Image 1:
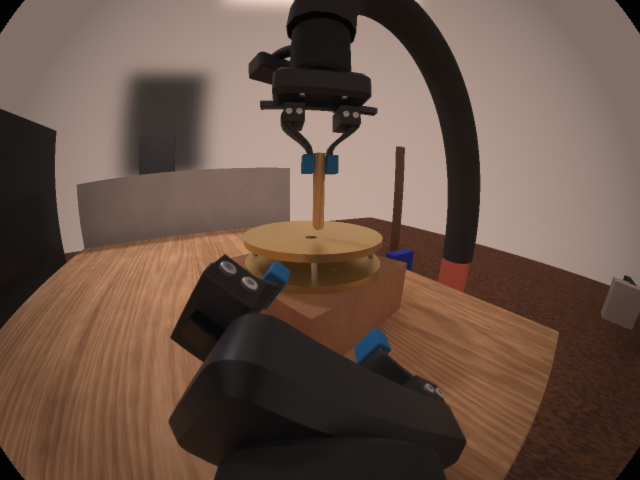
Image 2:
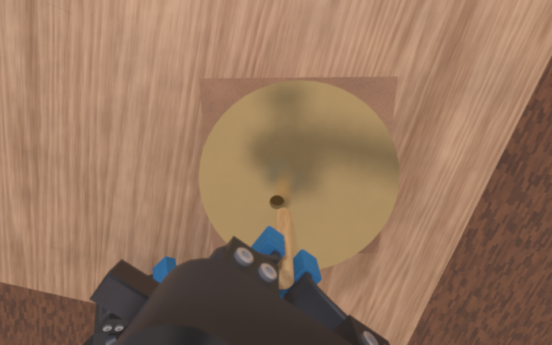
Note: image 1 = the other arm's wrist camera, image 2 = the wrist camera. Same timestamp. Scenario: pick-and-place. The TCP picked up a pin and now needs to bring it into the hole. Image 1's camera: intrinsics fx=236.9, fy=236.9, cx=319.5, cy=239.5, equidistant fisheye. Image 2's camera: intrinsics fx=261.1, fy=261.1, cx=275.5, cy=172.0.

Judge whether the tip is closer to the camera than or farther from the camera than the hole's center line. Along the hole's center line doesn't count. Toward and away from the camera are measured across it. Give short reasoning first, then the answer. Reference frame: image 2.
Image 2: tip at [283, 212], hole at [277, 202]
Image 1: tip at [318, 230], hole at [311, 237]
Let g be the gap along the axis, d the offset away from image 2's camera, and s the offset to the right in image 2
s ≈ 4.5 mm
In image 2 it looks 6.1 mm out along the axis: 0.38 g + 0.93 d - 0.03 s = 6.1
In image 1 it looks 6.5 mm out along the axis: 0.97 g - 0.18 d + 0.16 s = 6.5
Solving: g = 6.7 mm, d = 4.0 mm
=> Farther
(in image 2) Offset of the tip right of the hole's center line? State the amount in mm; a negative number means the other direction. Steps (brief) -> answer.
Tip at [283, 212], hole at [277, 202]
Gap along the axis ≈ 6.7 mm
Pushed straight in, it lands at [283, 208]
Its miss has a component of 6.6 px right
Scale that way ≈ 1.46 px/mm
Offset = 6.6 / 1.46 = 4.5 mm
=> 4.5
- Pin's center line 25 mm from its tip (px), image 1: [318, 201]
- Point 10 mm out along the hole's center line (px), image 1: [311, 226]
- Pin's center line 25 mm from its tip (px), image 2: [282, 230]
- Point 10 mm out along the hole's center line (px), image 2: [276, 208]
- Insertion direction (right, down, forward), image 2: [0.03, -0.27, 0.96]
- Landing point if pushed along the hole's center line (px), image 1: [318, 237]
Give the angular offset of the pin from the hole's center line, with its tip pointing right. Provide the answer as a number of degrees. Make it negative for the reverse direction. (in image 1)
0
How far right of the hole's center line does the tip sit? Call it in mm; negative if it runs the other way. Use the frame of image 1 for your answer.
6.1
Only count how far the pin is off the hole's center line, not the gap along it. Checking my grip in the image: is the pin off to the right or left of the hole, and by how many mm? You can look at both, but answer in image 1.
Right, 6.1 mm
